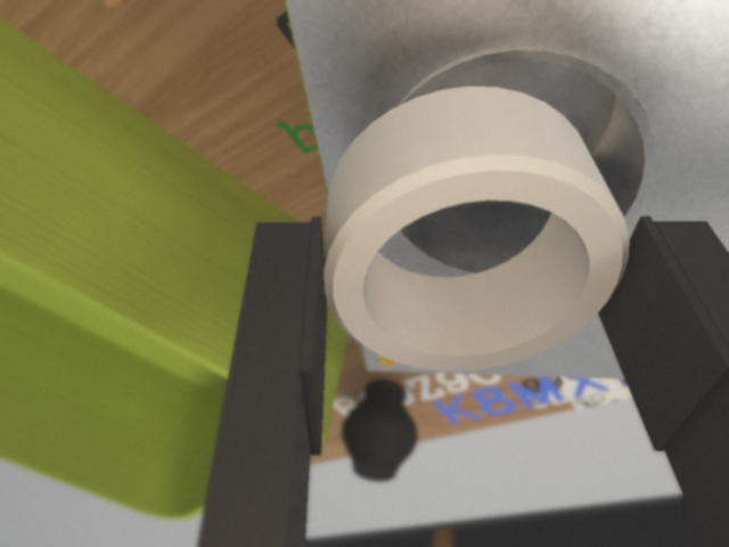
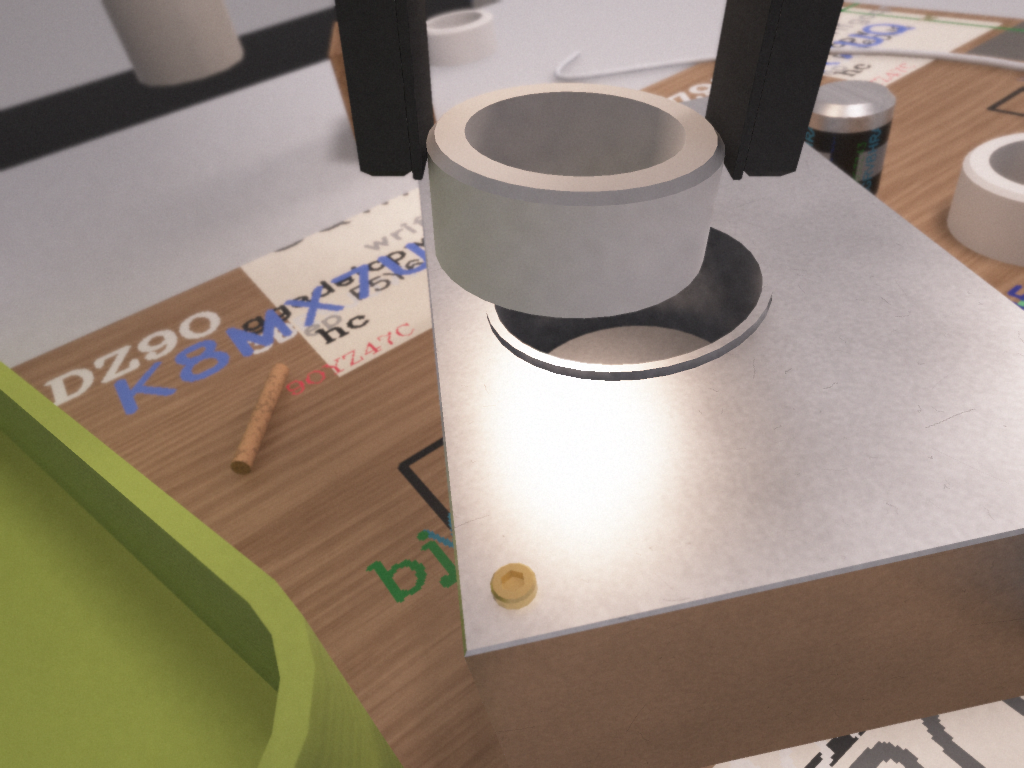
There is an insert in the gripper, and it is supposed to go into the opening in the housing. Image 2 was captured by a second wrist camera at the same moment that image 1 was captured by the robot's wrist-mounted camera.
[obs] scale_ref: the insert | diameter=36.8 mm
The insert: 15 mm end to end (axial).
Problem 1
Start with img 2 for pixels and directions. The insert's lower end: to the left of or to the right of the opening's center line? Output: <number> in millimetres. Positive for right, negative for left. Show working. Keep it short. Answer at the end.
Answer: Leading end at (567, 240), opening at (623, 280)
Gap along the axis ≈ 7.5 mm
Pushed straight in, it lands at (573, 286)
Its miss has a component of 50.3 px left
Scale that way ≈ 6.98 px/mm
Offset = 50.3 / 6.98 = 7.2 mm
=> -7.2
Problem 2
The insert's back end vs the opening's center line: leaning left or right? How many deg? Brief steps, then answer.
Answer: Leading end at (567, 240)
10 mm back along its center line: (572, 171)
If it were straight, that would be at (559, 171)
The difference has a component of 12.2 px right
At about 7.81 px/mm, that's 12.2 / 7.81 = 1.6 mm
Its back end leans asin(1.6 / 10) = 9° that way, so its leading end points left
=> 9° right
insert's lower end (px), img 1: (457, 209)
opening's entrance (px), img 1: (506, 185)
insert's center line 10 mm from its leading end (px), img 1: (467, 258)
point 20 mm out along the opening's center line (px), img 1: (512, 278)
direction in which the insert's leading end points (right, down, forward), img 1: [-0.02, -0.72, 0.69]
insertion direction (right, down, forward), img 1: [0.14, -0.71, 0.69]
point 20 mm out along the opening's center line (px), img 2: (615, 145)
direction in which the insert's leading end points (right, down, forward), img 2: [0.00, 0.75, 0.66]
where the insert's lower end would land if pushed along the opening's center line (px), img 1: (458, 179)
